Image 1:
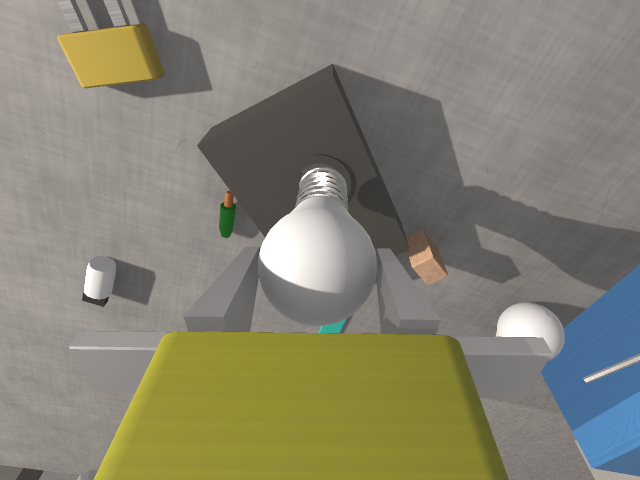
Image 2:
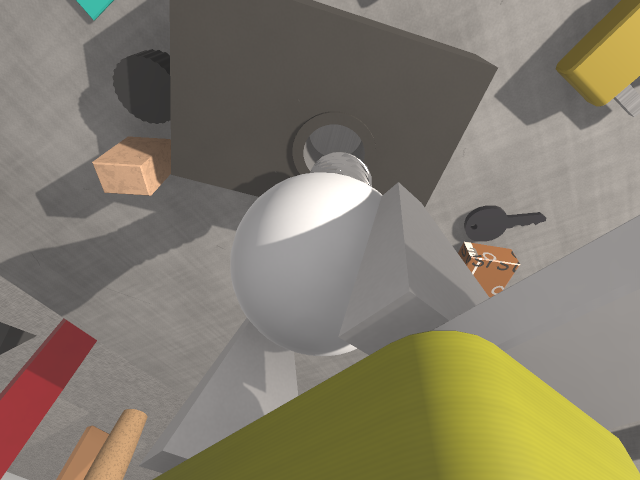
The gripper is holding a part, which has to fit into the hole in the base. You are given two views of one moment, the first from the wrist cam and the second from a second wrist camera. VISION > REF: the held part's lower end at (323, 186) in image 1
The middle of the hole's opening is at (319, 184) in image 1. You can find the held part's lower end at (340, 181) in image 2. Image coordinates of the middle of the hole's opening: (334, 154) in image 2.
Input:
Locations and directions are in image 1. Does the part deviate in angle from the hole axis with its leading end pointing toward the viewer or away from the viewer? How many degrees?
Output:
Toward, 6.2°

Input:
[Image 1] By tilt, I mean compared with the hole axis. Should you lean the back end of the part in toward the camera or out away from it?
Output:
toward

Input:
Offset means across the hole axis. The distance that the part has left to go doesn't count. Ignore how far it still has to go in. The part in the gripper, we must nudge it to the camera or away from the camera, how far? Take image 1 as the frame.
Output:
Away from the camera, 6.0 mm.

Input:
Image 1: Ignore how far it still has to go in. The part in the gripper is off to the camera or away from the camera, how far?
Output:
To the camera, 6.0 mm.
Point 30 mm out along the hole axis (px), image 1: (318, 213)
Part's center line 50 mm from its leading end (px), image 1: (318, 255)
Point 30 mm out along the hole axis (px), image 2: (331, 189)
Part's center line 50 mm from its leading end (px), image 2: (324, 250)
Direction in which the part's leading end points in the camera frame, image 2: [0.11, -0.52, 0.84]
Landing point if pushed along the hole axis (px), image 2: (340, 166)
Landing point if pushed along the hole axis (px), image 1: (323, 175)
